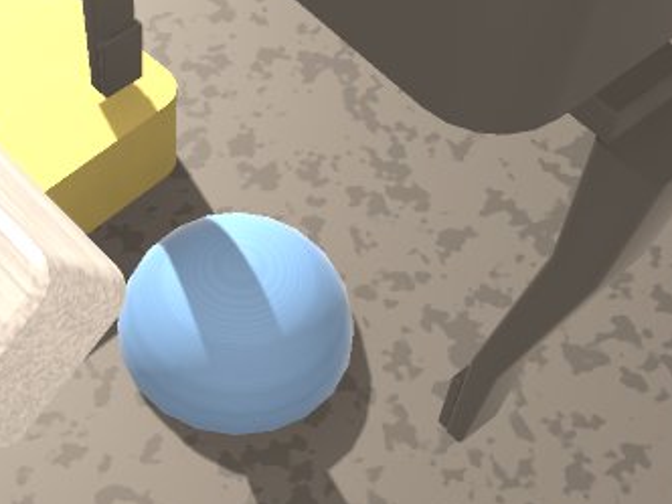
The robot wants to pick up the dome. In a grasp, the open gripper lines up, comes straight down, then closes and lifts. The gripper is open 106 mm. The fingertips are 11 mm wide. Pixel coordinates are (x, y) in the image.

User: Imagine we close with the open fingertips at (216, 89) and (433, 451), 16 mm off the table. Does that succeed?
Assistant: No
